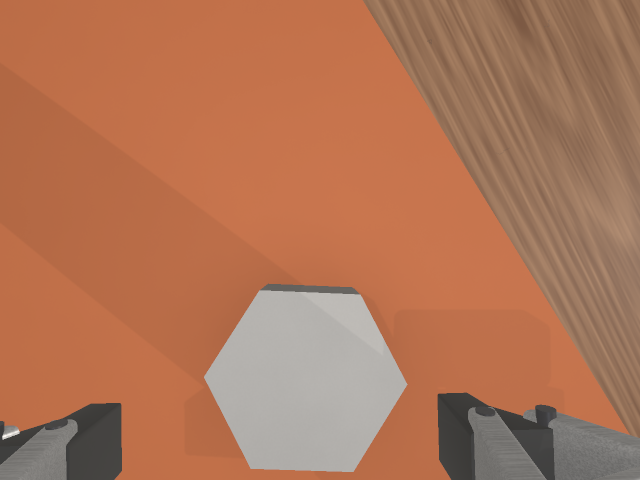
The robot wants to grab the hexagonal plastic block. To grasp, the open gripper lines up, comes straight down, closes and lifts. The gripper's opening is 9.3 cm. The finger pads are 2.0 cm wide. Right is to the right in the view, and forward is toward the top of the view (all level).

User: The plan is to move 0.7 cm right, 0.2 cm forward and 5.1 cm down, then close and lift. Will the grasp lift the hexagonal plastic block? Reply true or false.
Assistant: true

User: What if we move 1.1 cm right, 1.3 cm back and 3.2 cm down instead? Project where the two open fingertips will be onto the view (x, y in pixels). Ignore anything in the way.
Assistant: (194, 429) and (437, 421)

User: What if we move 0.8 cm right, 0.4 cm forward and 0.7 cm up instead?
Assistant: (138, 434) and (476, 423)

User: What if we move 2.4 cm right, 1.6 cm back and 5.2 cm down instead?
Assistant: (240, 412) and (453, 406)

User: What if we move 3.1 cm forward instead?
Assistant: (123, 331) and (437, 323)
